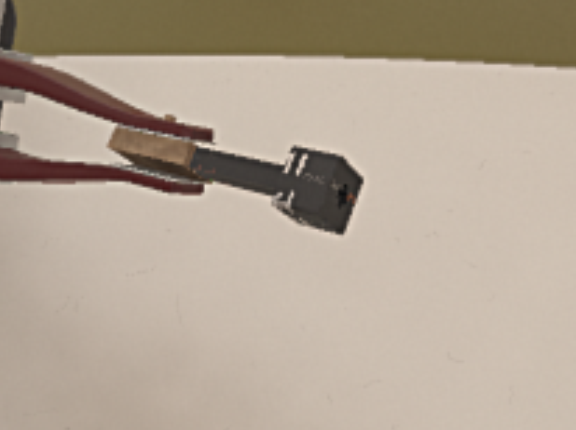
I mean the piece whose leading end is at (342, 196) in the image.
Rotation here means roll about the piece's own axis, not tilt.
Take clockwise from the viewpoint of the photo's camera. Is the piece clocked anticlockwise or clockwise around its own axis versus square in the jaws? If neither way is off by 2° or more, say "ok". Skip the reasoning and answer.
clockwise
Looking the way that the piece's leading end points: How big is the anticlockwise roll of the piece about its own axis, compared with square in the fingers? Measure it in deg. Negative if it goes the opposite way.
19
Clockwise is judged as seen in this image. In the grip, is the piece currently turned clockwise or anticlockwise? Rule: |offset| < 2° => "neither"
clockwise
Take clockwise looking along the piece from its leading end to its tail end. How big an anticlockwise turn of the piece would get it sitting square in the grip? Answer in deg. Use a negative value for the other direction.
19
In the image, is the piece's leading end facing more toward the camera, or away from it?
toward
